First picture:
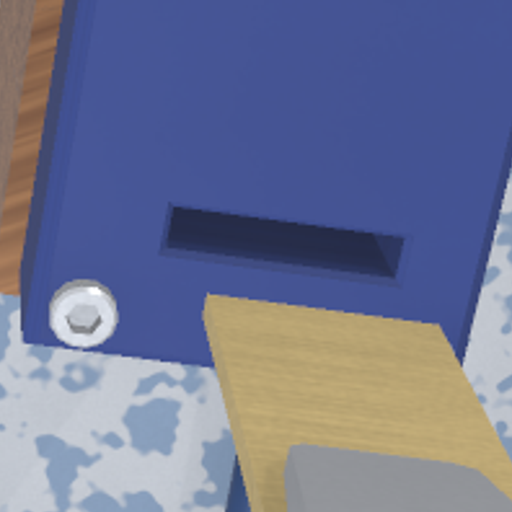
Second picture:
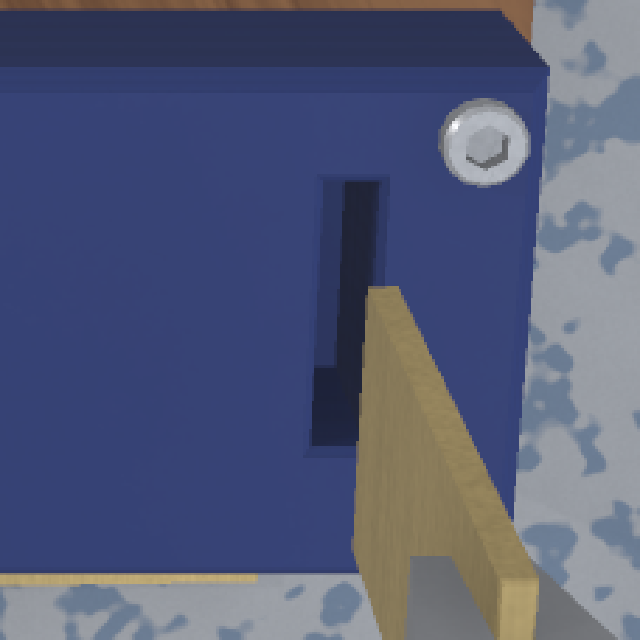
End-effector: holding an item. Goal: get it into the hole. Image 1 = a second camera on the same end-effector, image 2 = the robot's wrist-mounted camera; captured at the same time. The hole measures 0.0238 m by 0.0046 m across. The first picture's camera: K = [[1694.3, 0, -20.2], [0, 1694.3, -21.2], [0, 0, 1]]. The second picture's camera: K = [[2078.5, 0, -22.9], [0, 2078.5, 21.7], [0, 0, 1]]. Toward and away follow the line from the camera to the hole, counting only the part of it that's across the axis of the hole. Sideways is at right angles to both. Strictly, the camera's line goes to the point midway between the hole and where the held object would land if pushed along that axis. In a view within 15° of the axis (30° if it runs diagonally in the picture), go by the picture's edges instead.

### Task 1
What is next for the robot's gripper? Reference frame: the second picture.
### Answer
It's lined up and straight, so slide it straight in.
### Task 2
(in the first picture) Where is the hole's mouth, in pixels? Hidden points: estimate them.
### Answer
(286, 245)
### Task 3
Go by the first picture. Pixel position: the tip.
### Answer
(320, 319)
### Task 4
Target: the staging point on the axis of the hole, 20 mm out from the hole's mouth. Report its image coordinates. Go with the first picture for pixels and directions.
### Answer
(323, 340)
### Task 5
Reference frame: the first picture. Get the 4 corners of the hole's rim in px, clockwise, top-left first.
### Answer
(174, 209), (406, 240), (396, 281), (166, 250)
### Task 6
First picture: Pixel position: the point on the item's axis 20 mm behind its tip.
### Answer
(366, 437)
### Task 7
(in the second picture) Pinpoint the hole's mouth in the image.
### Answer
(345, 319)
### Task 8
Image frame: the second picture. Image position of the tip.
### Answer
(374, 419)
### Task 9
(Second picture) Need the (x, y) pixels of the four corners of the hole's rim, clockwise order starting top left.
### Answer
(324, 183), (381, 183), (365, 449), (311, 449)
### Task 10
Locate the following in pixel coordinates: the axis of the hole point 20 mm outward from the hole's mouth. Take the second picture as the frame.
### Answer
(392, 434)
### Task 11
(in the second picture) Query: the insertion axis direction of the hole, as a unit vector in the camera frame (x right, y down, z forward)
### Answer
[0.00, -0.28, 0.96]
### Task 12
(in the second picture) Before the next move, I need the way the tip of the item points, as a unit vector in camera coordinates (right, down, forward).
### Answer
[0.00, -0.29, 0.96]
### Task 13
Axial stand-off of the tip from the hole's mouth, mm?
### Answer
17.6 mm
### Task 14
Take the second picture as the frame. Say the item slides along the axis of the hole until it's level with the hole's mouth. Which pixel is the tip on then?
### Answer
(334, 319)
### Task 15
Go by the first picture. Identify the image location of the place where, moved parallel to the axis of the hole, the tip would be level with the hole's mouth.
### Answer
(288, 237)
